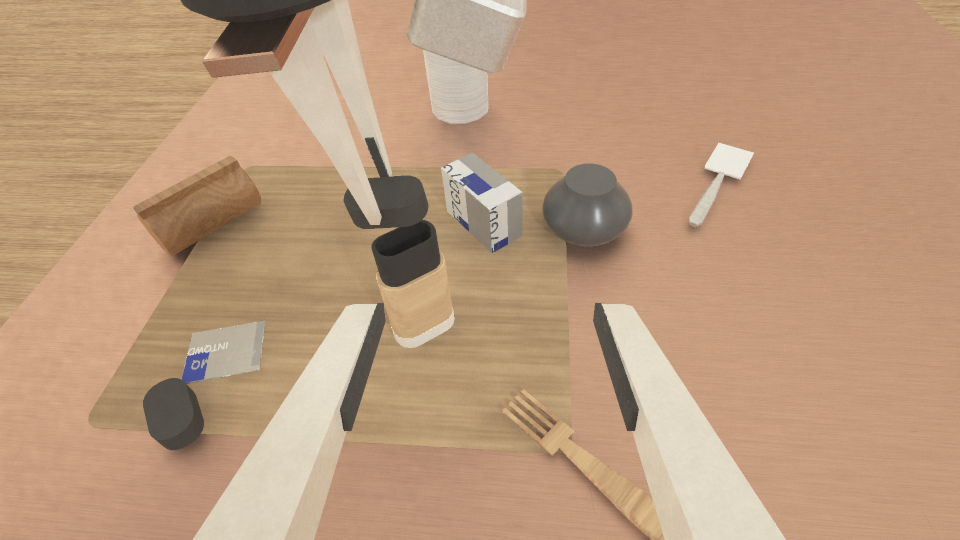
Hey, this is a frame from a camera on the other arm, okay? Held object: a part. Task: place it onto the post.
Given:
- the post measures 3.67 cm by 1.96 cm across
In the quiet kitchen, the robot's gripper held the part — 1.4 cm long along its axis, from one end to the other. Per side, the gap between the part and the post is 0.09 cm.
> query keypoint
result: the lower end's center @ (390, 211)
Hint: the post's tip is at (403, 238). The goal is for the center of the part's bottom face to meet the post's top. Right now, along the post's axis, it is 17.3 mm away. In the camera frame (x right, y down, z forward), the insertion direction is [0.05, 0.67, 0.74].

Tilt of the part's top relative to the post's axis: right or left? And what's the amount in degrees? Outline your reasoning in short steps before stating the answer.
Lower end at (390, 211)
10 mm back along its center line: (385, 198)
If it were straight, that would be at (386, 197)
The difference has a component of 1.9 px left
At about 1.97 px/mm, that's 1.9 / 1.97 = 1.0 mm
Its top leans asin(1.0 / 10) = 6° that way, so its lower end points right
So: 6° left
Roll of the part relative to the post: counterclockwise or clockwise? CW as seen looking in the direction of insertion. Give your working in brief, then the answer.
Across its lower end, its midline runs from (353, 214) to (428, 209)
Matched to the post, that would run from (355, 230) to (423, 193)
So it's rolled about 36° clockwise
So: clockwise
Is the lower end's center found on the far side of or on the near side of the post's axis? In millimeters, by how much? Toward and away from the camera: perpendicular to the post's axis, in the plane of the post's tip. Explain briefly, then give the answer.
Lower end at (390, 211), post at (403, 238)
Gap along the axis ≈ 17.3 mm
Pushed straight on, it lands at (396, 235)
Its miss has a component of 5.2 px to the far side
Scale that way ≈ 1.25 px/mm
Offset = 5.2 / 1.25 = 4.2 mm
So: 4.2 mm to the far side
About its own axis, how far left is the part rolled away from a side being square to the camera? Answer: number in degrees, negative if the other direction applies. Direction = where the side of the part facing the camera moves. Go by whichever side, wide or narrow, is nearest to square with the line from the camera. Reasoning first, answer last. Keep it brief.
Across its lower end, its midline runs from (353, 214) to (428, 209)
Square to the camera, that would run from (353, 225) to (426, 198)
So it's rolled about 24° left
So: +24
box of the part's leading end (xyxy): [352, 194, 428, 229]
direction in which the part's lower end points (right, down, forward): [0.13, 0.62, 0.77]
